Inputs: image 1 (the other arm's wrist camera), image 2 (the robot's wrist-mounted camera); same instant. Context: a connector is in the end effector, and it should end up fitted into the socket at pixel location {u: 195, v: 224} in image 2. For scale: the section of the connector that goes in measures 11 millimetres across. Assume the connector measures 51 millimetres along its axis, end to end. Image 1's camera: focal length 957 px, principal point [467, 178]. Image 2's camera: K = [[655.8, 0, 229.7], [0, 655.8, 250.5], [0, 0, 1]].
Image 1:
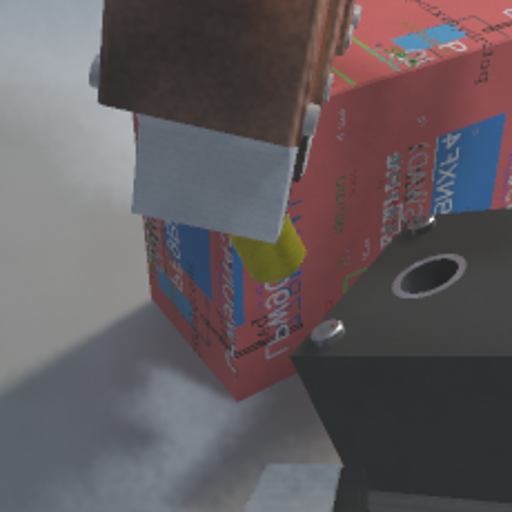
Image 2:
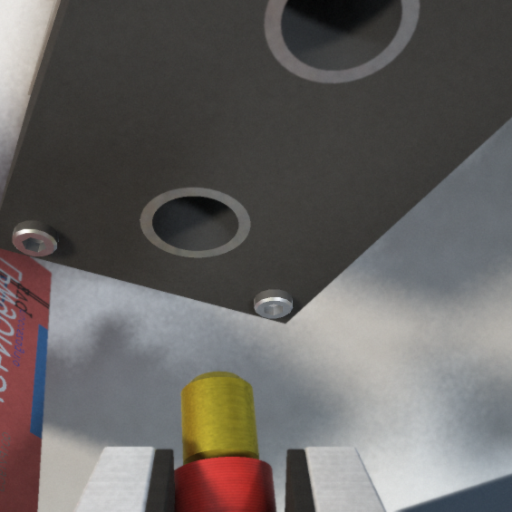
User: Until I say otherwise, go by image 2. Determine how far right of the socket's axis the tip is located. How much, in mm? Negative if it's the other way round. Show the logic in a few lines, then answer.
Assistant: Tip at [216, 382], socket at [195, 224]
Gap along the axis ≈ 11.2 mm
Pushed straight in, it lands at [217, 319]
Its miss has a component of 23.8 px right
Scale that way ≈ 6.67 px/mm
Offset = 23.8 / 6.67 = 3.6 mm
Answer: 3.6

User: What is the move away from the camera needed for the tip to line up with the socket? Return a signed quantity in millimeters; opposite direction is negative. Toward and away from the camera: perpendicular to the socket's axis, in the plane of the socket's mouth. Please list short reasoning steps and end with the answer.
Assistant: Image 2: tip at [216, 382], socket at [195, 224]
Image 1: tip at [282, 270], socket at [429, 275]
Let g be the gap along the axis, d the offset away from image 2's camera, and s the offset to the right in image 2
s ≈ 3.6 mm
In image 2 it looks 24.2 mm out along the axis: 0.77 g + 0.63 d - 0.02 s = 24.2
In image 1 it looks -24.7 mm across the axis (right is positive): -0.97 d - 0.25 s = -24.7
Solving: g = 11.4 mm, d = 24.5 mm
Answer: -24.5

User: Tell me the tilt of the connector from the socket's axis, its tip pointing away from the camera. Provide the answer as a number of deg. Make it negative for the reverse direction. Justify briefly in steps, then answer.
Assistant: If it were straight, the connector would be seen about 64° from end-on
It's seen about 66° from end-on
Its back end leans 66 - 64 = 2° away from the camera, so its tip points toward the camera
Answer: -2

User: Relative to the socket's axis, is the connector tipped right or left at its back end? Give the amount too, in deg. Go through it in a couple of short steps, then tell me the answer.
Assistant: Tip at [216, 382]
10 mm back along its center line: [220, 445]
If it were straight, that would be at [215, 445]
The difference has a component of 4.9 px right
At about 6.86 px/mm, that's 4.9 / 6.86 = 0.7 mm
Its back end leans asin(0.7 / 10) = 4° that way, so its tip points left
Answer: Right, 4 degrees

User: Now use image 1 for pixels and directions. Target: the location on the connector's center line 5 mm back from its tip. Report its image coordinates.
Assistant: [270, 248]

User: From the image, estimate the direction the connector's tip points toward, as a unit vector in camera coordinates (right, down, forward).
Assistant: [0.35, 0.83, 0.43]

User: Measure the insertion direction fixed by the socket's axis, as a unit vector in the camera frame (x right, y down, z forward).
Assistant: [0.32, 0.87, 0.37]

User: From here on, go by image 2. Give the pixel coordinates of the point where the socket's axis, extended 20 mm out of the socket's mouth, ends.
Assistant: [190, 357]

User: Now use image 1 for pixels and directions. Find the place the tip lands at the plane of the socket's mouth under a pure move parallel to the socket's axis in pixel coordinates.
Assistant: [306, 319]

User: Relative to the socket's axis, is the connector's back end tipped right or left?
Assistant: Left
